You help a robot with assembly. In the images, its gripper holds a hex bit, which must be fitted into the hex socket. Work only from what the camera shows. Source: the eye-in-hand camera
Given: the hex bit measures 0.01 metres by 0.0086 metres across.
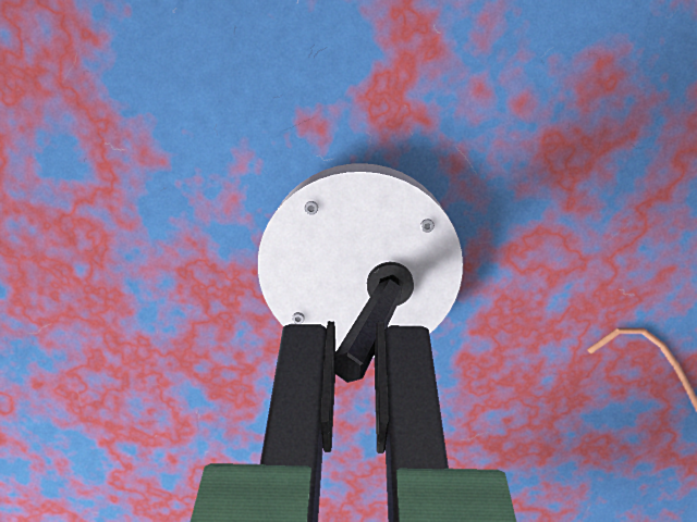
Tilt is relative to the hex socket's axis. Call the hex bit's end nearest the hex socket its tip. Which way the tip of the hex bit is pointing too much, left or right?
It points too much to the right.

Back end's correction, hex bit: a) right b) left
a

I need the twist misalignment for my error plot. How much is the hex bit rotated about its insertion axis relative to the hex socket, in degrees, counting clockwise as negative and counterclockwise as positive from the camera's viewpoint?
8°

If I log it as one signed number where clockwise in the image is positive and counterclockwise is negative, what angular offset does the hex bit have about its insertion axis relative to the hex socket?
-8°

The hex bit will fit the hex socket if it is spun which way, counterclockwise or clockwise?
clockwise

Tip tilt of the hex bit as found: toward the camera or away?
As found, the tip is tilted 4° away from the camera.

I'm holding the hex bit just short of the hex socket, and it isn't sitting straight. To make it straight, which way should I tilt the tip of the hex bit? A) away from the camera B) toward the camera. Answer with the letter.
B
